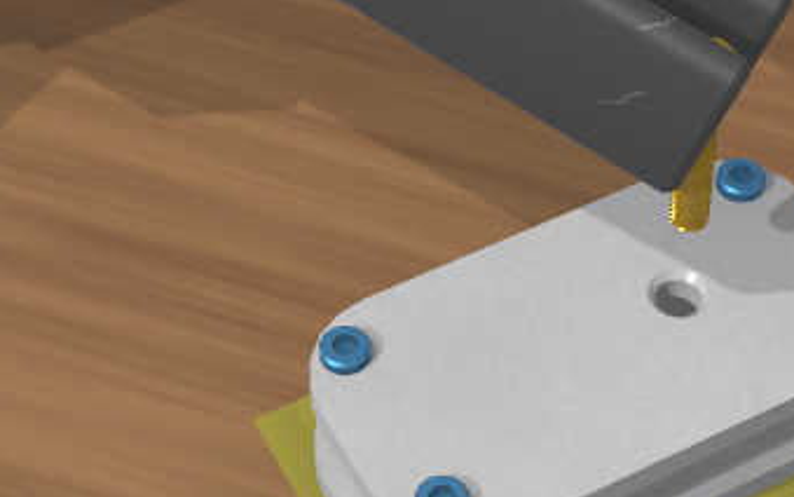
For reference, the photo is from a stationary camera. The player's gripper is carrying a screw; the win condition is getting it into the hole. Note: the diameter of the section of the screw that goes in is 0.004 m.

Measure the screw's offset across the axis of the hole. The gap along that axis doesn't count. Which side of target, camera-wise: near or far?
Near.
